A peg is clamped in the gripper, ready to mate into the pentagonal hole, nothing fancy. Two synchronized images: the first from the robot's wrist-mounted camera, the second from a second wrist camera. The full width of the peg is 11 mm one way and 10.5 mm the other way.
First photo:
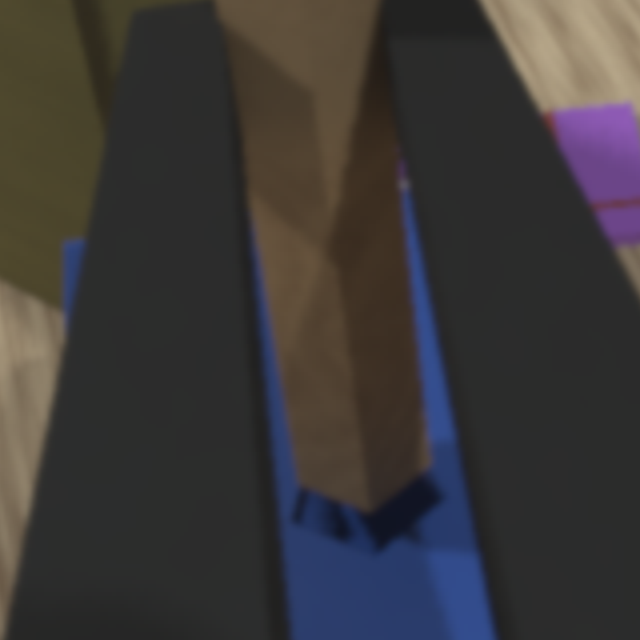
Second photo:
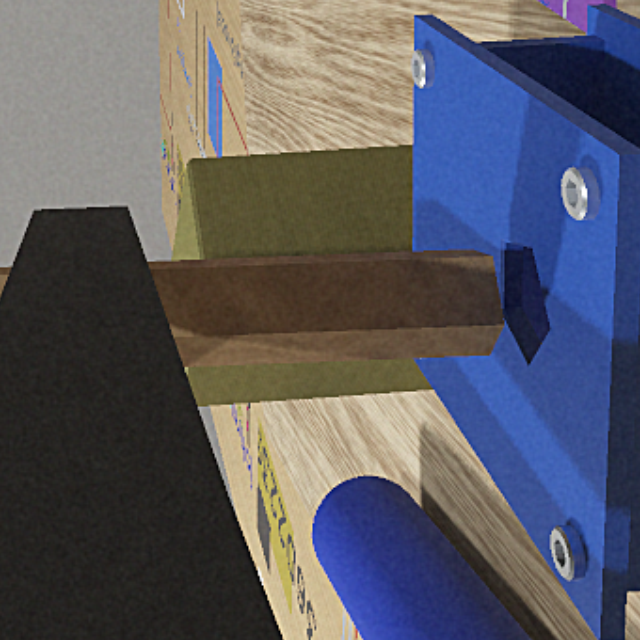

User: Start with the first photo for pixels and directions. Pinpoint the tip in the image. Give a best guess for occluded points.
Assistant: (362, 457)
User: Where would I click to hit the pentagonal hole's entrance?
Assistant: (366, 488)
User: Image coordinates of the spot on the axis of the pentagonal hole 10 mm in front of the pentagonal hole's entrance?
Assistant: (354, 410)
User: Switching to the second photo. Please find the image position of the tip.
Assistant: (485, 298)
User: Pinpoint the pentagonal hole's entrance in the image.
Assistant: (521, 297)
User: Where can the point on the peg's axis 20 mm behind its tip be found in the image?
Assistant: (292, 305)
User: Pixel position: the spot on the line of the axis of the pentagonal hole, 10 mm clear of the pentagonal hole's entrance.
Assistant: (426, 303)
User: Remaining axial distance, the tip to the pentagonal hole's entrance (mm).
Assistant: 3.7 mm
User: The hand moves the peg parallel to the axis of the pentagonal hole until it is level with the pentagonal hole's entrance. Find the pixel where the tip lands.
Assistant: (520, 295)
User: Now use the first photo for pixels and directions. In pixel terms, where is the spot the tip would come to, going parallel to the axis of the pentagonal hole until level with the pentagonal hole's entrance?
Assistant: (366, 486)
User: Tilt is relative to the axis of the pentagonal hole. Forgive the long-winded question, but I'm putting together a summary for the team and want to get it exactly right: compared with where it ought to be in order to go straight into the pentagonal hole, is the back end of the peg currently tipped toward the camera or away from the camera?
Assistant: Away
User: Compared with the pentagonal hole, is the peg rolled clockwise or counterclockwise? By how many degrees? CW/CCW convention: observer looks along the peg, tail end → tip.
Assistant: 0°
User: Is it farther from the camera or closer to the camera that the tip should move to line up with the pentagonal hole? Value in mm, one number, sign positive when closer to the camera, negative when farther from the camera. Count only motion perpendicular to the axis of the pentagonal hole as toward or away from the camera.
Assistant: 0.3
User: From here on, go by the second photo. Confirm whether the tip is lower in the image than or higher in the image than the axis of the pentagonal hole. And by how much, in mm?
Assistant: 0.2 mm higher
